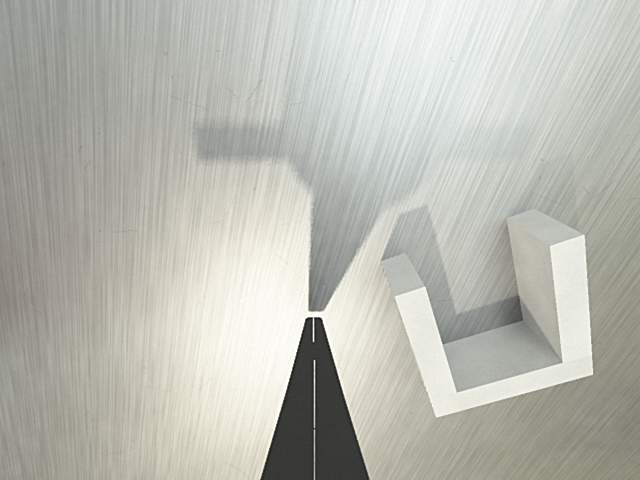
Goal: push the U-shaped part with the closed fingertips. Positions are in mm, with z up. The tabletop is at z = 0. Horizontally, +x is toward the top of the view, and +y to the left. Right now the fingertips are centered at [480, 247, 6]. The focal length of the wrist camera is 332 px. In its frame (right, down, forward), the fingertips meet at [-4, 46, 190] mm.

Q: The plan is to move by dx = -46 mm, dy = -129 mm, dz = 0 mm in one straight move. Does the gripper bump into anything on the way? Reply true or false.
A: true

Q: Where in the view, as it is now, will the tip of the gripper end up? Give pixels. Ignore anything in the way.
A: [518, 377]

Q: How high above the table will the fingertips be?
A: 6 mm
